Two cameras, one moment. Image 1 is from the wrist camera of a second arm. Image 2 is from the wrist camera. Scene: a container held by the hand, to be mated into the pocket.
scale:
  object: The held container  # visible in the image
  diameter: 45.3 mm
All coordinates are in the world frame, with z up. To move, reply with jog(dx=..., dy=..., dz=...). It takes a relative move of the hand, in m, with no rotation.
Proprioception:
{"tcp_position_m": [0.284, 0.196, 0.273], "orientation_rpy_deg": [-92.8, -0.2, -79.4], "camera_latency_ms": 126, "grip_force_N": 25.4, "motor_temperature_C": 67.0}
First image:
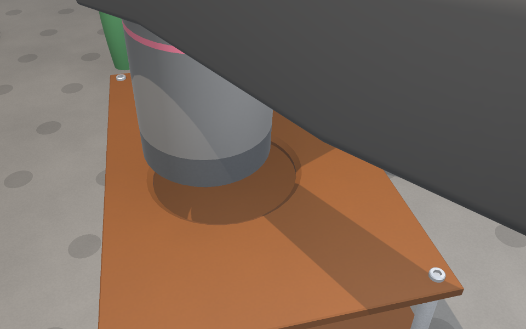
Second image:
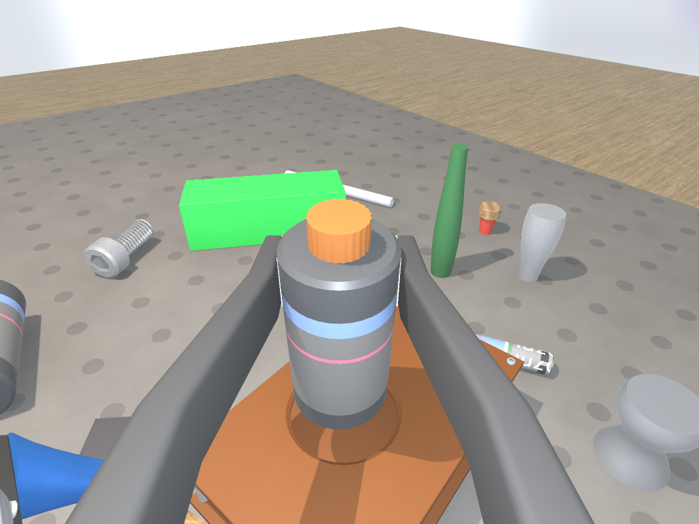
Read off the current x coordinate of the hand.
0.284 m
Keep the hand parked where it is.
jog(dx=0.000, dy=0.000, dz=0.000)
